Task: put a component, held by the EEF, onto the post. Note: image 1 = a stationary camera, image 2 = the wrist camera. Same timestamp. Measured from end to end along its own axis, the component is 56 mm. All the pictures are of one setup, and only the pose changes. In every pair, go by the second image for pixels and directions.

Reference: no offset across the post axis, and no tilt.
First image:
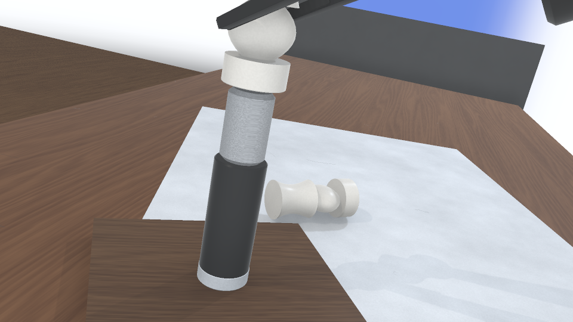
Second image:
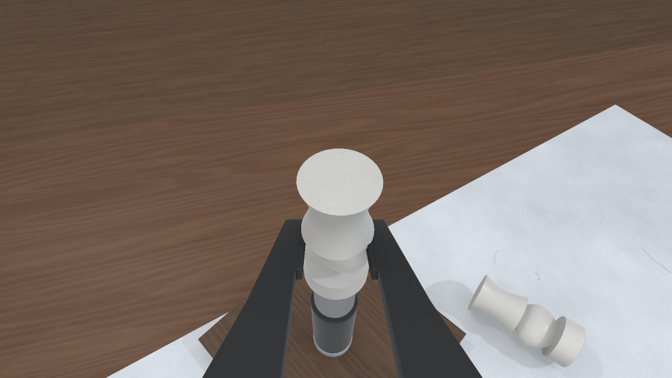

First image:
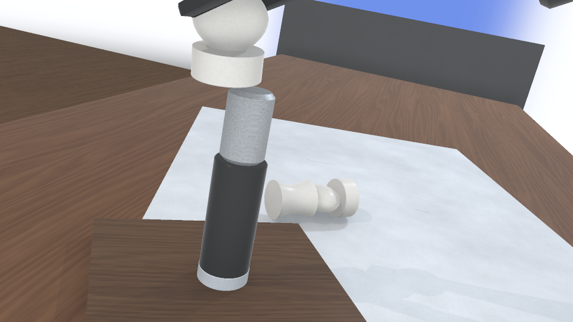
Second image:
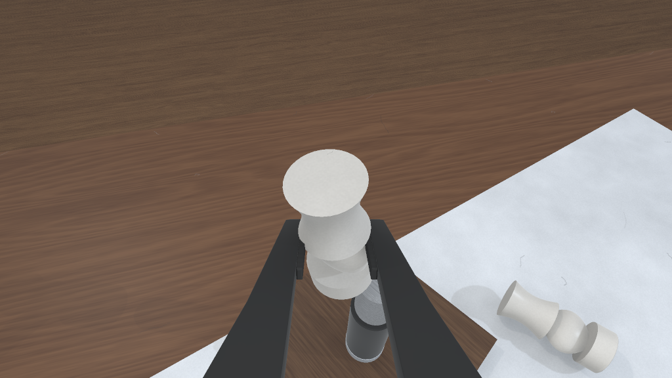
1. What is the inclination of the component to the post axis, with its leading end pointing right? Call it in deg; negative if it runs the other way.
7
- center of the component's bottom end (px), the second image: [342, 268]
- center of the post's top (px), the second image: [381, 279]

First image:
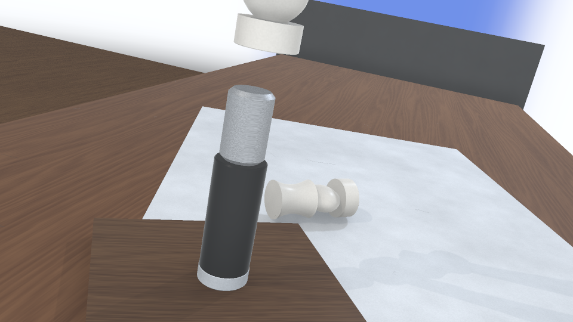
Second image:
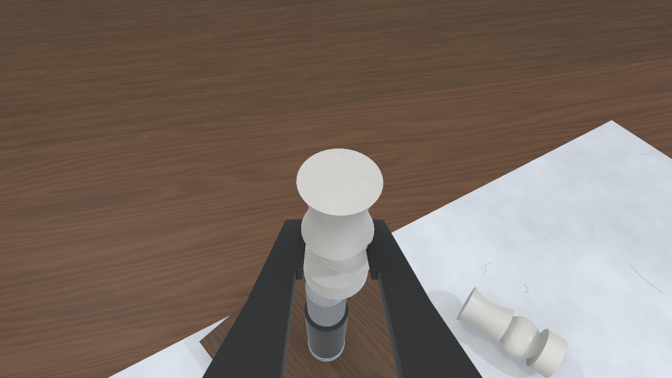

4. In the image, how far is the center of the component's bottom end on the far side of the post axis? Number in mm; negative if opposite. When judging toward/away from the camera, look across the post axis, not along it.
-0.8

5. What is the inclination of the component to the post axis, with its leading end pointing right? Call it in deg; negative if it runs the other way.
0
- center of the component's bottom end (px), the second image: [335, 269]
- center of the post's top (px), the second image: [326, 284]

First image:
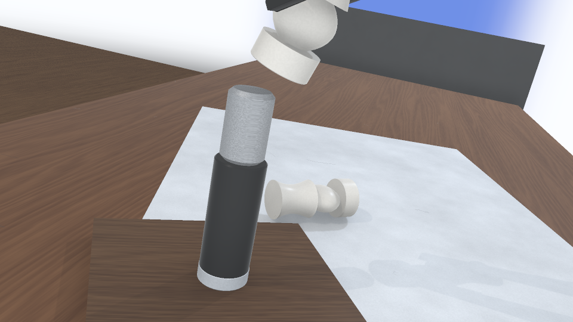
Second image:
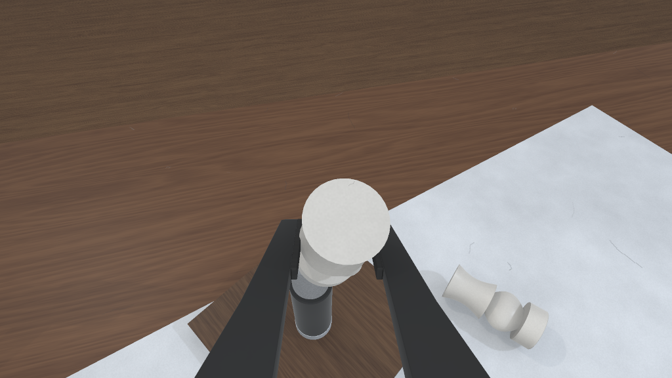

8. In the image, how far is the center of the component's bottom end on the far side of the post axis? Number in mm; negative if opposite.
-5.9

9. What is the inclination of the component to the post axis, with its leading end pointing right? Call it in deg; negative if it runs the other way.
-5
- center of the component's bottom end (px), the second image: [326, 255]
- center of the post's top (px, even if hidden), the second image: [308, 254]

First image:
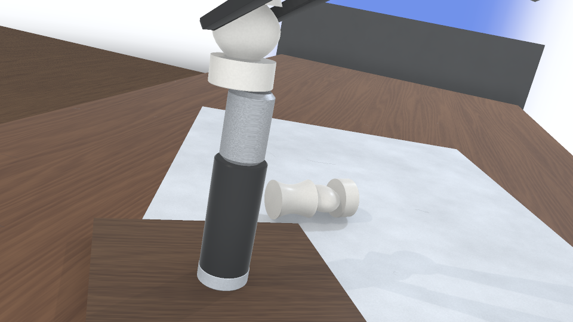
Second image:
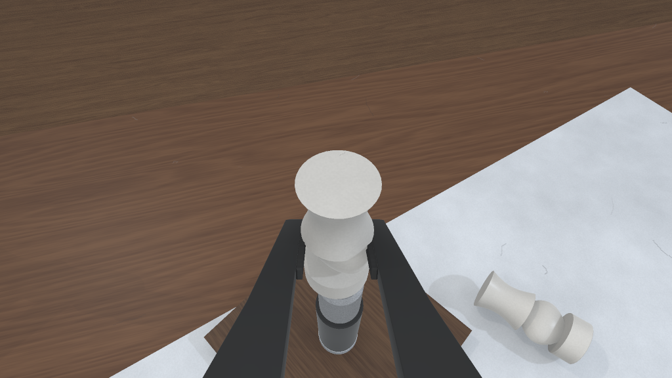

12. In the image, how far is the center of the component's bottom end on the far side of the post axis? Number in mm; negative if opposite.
4.8

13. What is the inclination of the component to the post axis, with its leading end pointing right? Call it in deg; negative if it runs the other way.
0
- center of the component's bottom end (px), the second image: [336, 268]
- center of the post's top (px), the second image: [340, 280]

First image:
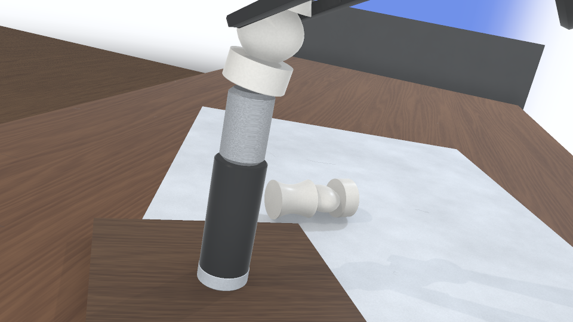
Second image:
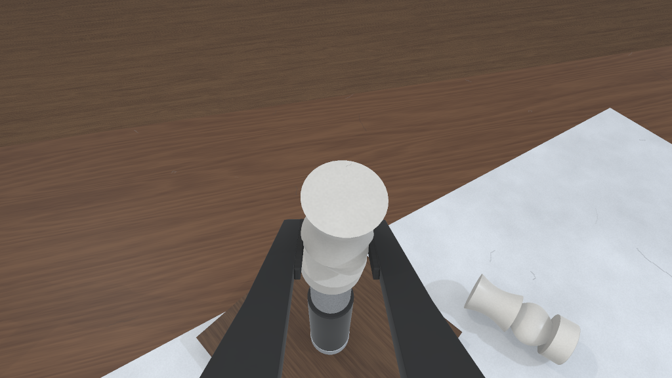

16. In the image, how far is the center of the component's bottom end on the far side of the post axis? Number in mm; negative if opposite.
0.1

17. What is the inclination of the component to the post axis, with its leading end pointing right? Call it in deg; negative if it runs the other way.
-3
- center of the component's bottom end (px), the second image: [331, 263]
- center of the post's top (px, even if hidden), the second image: [331, 266]
